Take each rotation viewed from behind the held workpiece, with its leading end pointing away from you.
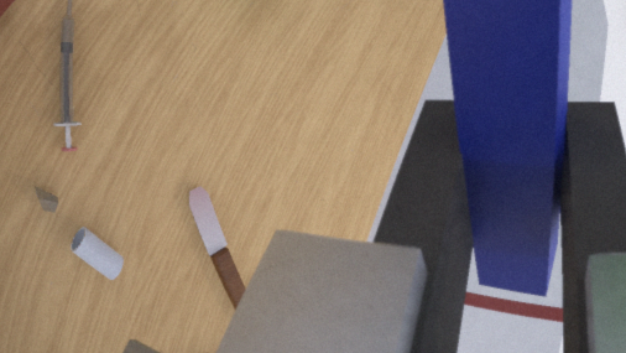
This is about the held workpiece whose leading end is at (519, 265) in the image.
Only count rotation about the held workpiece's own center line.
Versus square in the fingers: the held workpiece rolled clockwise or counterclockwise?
Clockwise
